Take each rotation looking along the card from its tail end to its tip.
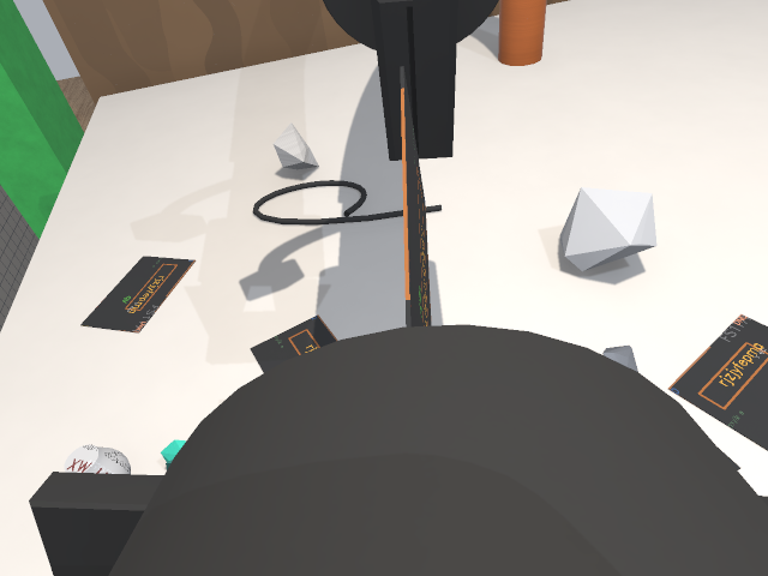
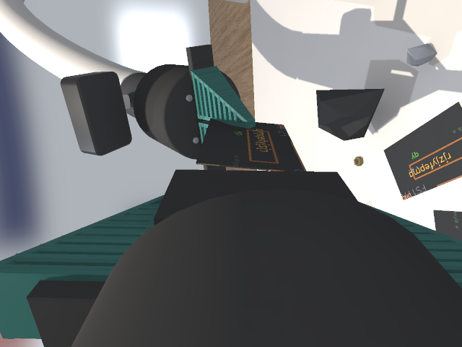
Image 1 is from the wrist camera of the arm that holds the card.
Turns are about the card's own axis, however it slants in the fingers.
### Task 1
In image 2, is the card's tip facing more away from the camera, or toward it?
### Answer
toward
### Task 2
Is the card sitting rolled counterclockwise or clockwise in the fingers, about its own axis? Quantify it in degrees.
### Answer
counterclockwise, 10°
